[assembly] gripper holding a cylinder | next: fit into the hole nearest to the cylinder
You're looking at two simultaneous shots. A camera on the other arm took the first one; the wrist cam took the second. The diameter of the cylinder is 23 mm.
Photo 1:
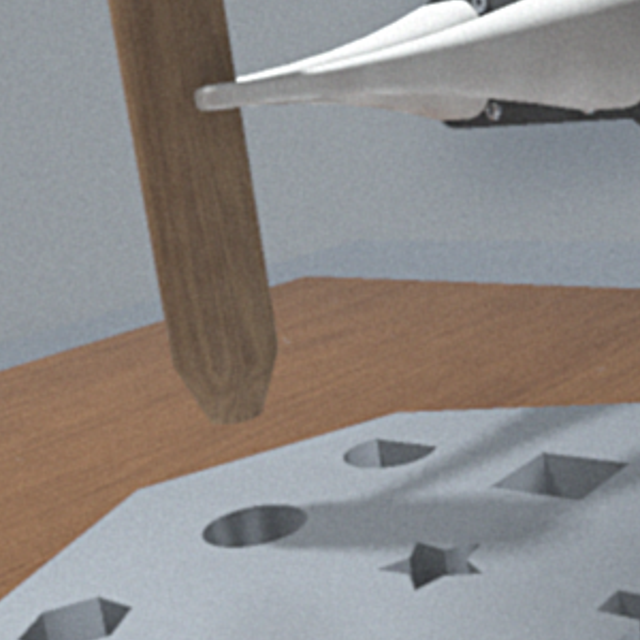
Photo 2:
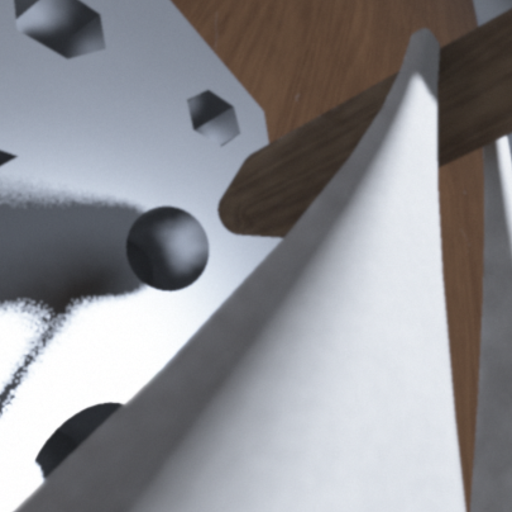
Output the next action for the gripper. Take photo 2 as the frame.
It's lined up and straight, so push it straight in.
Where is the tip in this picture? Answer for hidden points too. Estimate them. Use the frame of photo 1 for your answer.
[236, 415]
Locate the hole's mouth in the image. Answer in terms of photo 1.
[254, 525]
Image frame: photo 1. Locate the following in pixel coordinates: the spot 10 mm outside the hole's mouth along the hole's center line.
[247, 482]
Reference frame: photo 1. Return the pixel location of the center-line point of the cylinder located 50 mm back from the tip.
[197, 187]
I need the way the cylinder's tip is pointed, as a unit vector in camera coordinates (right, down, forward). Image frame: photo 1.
[0.14, 0.97, 0.19]
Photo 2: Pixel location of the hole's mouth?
[170, 247]
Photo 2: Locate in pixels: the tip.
[237, 212]
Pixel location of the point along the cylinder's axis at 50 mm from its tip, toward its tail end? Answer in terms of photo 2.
[395, 131]
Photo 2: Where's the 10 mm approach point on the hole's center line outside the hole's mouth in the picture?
[196, 234]
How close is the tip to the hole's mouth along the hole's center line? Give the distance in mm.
25 mm
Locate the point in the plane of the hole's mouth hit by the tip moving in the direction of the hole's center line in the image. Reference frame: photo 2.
[171, 247]
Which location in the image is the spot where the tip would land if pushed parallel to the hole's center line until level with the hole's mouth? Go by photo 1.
[254, 525]
